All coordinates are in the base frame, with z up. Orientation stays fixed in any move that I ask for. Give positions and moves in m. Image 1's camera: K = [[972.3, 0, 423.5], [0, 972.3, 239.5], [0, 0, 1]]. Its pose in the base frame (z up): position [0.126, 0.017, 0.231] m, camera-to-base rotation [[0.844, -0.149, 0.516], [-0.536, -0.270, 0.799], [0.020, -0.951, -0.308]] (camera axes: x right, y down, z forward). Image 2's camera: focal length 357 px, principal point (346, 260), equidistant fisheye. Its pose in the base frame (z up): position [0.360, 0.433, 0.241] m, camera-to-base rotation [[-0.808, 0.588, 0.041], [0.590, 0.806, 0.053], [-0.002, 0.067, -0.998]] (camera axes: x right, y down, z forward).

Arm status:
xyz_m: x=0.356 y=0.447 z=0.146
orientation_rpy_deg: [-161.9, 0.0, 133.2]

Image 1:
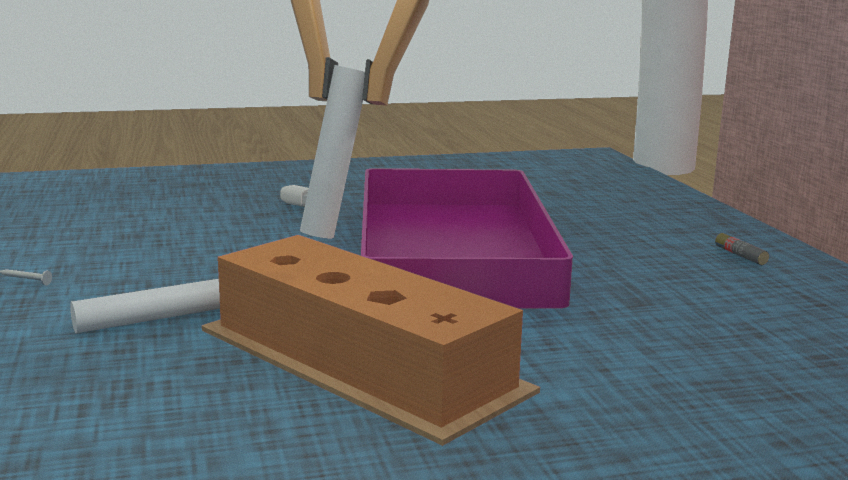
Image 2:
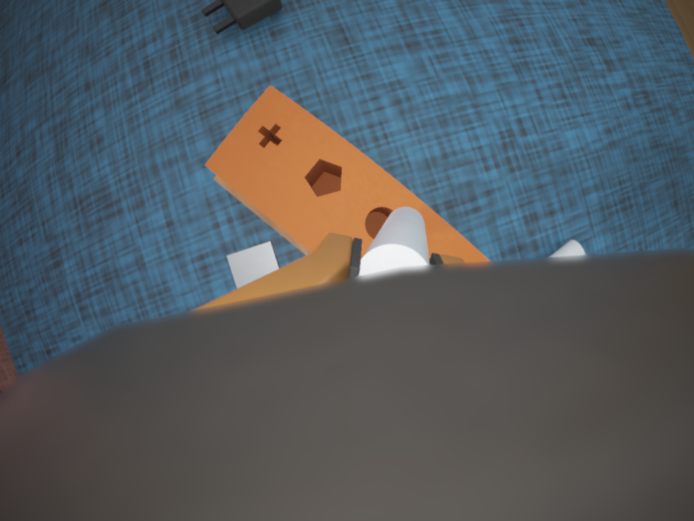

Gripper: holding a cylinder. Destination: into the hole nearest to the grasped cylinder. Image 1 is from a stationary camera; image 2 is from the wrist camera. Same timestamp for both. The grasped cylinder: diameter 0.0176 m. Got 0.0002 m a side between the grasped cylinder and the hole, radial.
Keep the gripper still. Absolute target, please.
x=0.356 y=0.447 z=0.146
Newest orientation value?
[-161.9, 0.0, 133.2]
